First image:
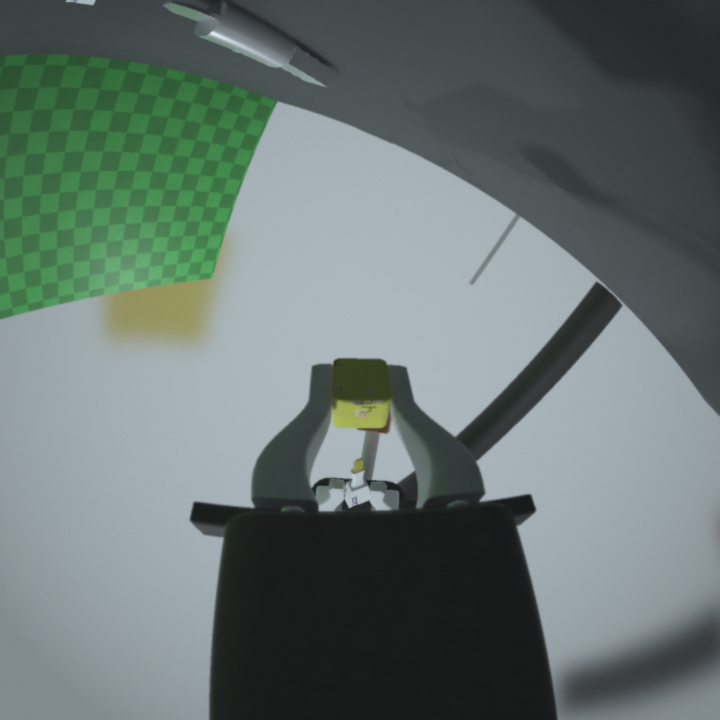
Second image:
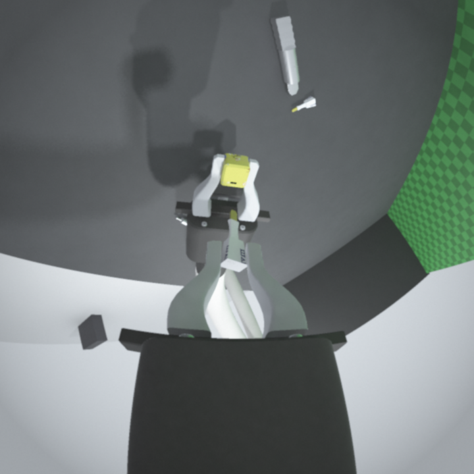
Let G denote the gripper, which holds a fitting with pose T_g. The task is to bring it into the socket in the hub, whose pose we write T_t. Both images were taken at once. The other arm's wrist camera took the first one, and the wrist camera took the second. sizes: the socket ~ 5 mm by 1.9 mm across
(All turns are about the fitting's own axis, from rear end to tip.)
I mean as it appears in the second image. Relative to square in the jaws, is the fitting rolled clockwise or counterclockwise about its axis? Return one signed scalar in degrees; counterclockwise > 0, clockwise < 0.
-27

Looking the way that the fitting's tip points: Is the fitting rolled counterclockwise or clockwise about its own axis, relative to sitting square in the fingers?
Clockwise

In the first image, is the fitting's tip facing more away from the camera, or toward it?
Toward
